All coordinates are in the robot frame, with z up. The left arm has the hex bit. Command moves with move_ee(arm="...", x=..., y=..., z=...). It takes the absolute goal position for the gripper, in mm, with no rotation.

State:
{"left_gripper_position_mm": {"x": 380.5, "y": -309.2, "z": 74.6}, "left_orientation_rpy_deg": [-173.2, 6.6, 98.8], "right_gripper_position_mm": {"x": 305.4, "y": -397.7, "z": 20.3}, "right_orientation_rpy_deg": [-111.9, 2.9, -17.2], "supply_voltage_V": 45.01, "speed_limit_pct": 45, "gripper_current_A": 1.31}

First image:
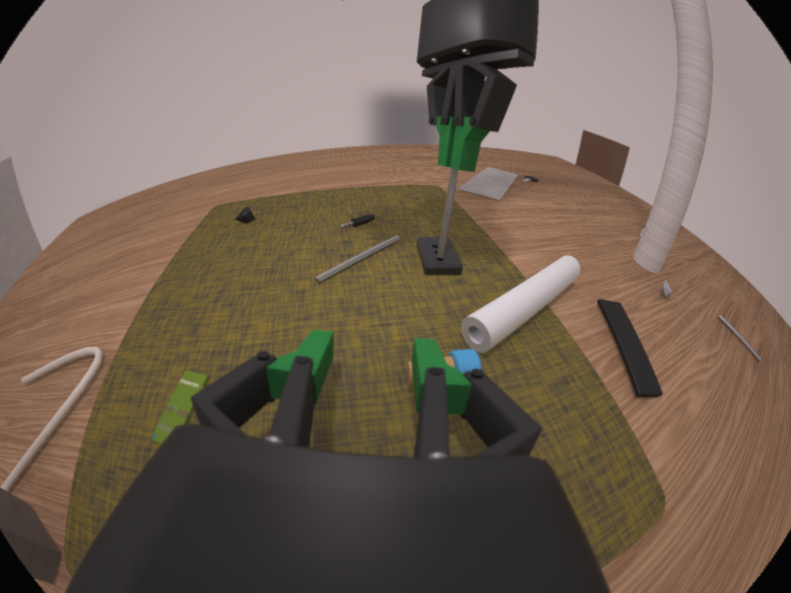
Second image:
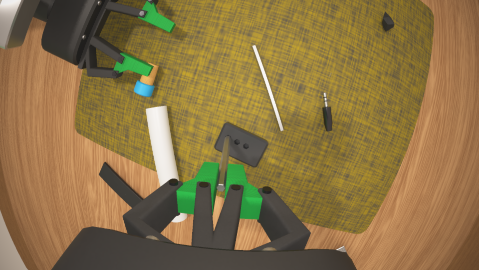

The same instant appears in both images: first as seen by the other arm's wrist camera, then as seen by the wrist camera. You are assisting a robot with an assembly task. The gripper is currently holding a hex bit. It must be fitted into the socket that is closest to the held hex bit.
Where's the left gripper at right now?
{"x": 380.5, "y": -309.2, "z": 74.6}

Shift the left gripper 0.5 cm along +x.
move_ee(arm="left", x=385.5, y=-309.2, z=74.6)
